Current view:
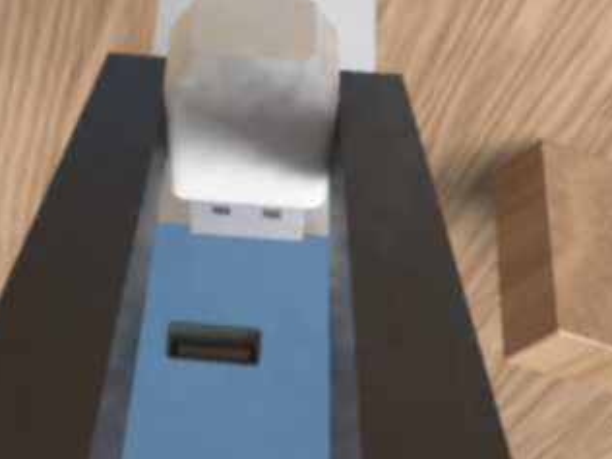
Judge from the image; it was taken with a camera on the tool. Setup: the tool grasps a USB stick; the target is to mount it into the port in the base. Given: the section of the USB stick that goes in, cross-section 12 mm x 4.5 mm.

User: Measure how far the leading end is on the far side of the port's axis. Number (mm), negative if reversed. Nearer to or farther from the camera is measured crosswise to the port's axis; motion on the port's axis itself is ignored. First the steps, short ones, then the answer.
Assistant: Leading end at (246, 218), port at (213, 343)
Gap along the axis ≈ 44.8 mm
Pushed straight in, it lands at (234, 376)
Its miss has a component of 31.5 px toward the camera
Scale that way ≈ 7.14 px/mm
Offset = 31.5 / 7.14 = 4.4 mm
=> -4.4
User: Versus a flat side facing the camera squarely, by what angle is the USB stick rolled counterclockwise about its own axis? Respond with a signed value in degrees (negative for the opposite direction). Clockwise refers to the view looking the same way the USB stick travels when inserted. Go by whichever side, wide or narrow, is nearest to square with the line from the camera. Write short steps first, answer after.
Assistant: Across its leading end, its midline runs from (191, 214) to (302, 222)
Square to the camera, that would run from (191, 216) to (302, 221)
So it's rolled about 2° clockwise
=> -2
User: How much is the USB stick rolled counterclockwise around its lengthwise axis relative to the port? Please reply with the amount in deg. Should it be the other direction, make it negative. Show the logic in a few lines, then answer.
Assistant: Across its leading end, its midline runs from (191, 214) to (302, 222)
Matched to the port, that would run from (191, 214) to (302, 222)
So it's rolled about 0°
=> 0
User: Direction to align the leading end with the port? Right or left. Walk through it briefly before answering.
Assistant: Leading end at (246, 218), port at (213, 343)
Gap along the axis ≈ 44.8 mm
Pushed straight in, it lands at (234, 376)
Its miss has a component of 22.8 px right
Scale that way ≈ 7.38 px/mm
Offset = 22.8 / 7.38 = 3.1 mm
=> Left
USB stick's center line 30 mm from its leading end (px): (252, 62)
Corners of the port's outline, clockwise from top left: (171, 323), (259, 331), (257, 364), (167, 356)
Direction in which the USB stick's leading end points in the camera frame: [0.01, 0.63, 0.78]
